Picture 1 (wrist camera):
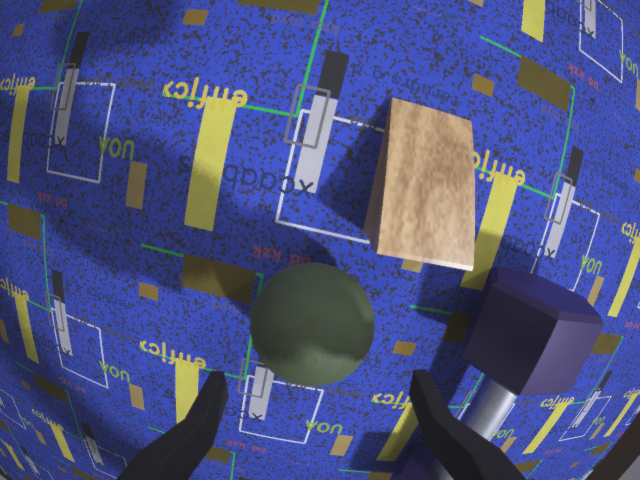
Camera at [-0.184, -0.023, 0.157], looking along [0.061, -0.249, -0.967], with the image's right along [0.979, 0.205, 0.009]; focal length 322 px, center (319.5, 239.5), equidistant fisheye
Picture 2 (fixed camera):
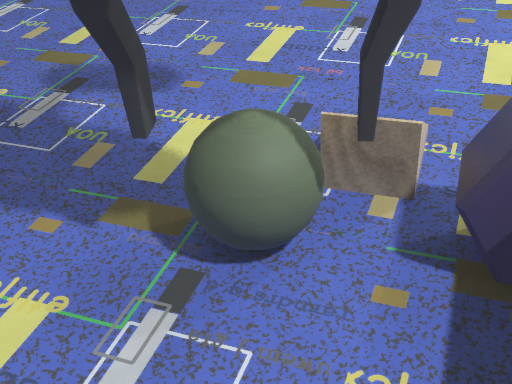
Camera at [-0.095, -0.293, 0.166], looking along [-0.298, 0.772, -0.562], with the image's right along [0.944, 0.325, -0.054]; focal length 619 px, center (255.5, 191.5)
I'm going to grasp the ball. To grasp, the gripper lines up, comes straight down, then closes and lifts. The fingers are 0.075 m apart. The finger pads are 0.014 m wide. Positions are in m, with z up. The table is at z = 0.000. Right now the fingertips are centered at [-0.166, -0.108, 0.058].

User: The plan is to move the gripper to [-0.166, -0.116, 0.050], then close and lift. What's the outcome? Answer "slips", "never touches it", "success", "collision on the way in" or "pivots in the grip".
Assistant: slips

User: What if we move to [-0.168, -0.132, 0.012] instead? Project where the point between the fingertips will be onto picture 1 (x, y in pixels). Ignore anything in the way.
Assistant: [305, 364]

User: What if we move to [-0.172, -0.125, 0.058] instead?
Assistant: [295, 413]

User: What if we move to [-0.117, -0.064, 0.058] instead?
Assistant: [469, 310]

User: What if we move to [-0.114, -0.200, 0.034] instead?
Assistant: [368, 473]
